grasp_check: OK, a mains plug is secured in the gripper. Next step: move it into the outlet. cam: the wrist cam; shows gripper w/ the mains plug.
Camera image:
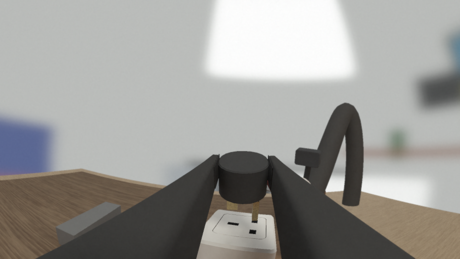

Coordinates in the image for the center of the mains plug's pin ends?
[241, 208]
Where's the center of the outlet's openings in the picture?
[242, 224]
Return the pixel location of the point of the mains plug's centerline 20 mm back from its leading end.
[242, 187]
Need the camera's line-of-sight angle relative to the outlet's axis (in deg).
66
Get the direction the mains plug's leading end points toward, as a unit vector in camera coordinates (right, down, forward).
[0.01, 0.97, 0.23]
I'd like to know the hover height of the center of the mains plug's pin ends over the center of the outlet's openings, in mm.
15.3
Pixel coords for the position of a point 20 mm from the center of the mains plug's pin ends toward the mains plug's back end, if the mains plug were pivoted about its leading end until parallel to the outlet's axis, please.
[244, 184]
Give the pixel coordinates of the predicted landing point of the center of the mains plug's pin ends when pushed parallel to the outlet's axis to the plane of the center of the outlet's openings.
[240, 226]
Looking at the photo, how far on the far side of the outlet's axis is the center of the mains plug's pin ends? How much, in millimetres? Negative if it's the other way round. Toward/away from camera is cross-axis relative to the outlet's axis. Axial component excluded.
-3.1
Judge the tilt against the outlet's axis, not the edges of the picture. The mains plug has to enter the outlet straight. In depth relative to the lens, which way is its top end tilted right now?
Toward the lens
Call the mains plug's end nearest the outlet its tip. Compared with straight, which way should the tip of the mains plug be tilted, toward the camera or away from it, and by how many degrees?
Toward the camera, 20°
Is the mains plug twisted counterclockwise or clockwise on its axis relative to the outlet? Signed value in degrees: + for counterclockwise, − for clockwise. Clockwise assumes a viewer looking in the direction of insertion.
7
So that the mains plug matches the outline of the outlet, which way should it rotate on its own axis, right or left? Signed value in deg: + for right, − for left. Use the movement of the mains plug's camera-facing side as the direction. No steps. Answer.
-7
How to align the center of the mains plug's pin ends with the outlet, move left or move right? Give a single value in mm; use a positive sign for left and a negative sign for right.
-1.5
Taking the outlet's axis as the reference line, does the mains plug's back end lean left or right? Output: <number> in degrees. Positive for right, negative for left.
-2
